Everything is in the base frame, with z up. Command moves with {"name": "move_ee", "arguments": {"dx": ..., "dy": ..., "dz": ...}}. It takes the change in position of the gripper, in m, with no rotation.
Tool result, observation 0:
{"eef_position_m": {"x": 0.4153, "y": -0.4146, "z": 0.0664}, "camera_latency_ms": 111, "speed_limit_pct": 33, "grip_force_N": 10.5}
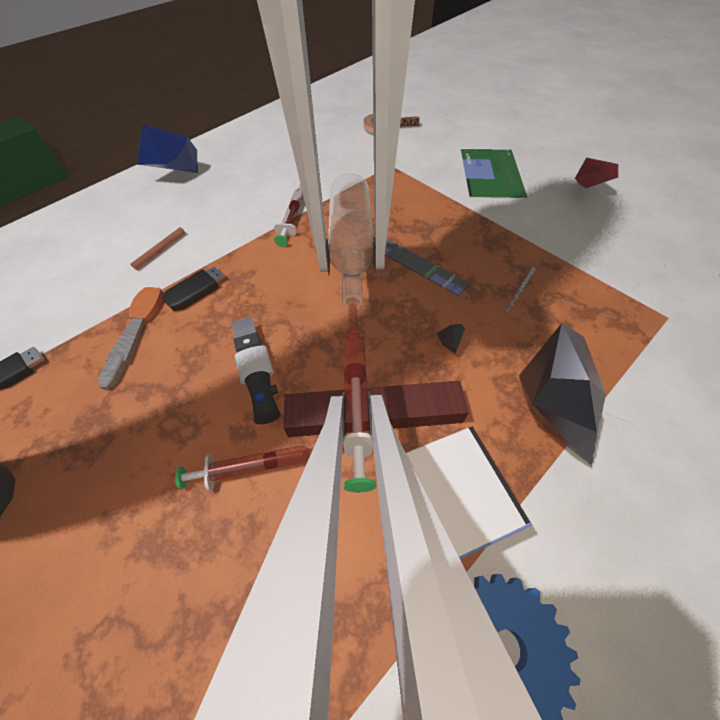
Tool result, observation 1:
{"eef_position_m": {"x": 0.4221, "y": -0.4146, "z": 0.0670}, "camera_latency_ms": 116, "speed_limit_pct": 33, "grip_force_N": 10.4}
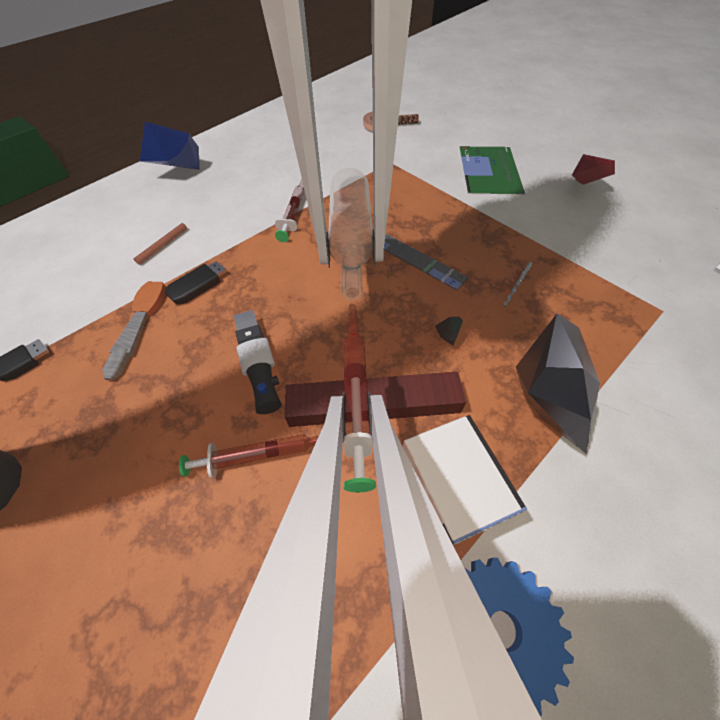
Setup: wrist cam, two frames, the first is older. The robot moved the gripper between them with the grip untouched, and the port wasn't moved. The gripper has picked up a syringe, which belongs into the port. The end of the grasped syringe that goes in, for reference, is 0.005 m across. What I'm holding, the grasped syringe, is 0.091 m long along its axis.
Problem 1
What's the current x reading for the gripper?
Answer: 0.4221 m
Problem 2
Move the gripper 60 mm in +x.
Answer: {"name": "move_ee", "arguments": {"dx": 0.0600, "dy": 0.0000, "dz": 0.0000}}
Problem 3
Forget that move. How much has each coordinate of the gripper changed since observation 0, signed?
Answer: {"x": 0.0068, "y": 0.0000, "z": 0.0006}
